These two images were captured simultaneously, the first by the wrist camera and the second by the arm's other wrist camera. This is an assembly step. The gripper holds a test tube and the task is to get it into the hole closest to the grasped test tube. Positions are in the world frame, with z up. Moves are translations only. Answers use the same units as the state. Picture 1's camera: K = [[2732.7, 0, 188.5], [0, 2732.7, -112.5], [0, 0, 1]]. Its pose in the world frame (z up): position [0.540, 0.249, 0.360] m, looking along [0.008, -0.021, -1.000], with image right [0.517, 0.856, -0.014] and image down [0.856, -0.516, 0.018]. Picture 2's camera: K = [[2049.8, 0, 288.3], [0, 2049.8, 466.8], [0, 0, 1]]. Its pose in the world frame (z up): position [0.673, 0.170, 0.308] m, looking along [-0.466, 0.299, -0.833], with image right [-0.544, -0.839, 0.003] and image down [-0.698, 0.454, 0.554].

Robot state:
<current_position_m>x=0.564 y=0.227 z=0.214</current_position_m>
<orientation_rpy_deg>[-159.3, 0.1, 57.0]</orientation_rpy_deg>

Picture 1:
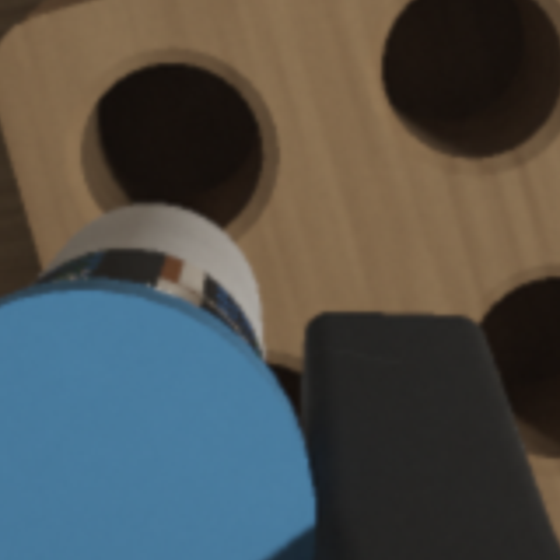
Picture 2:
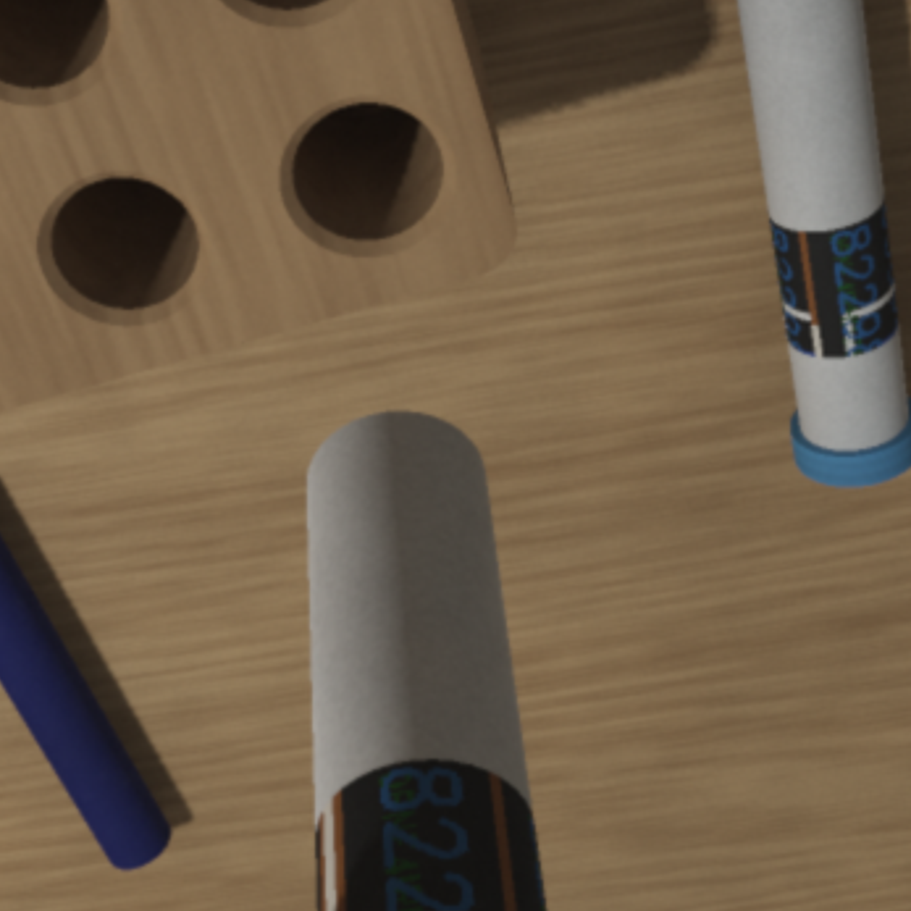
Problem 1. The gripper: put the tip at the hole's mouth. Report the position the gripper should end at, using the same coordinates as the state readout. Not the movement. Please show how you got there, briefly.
Now at x=0.564 y=0.227 z=0.214
Move by x=-0.003 y=0.002 z=-0.077
x: 0.564 - 0.003 = 0.561
y: 0.227 + 0.002 = 0.229
z: 0.214 - 0.077 = 0.137
So: x=0.561 y=0.229 z=0.137
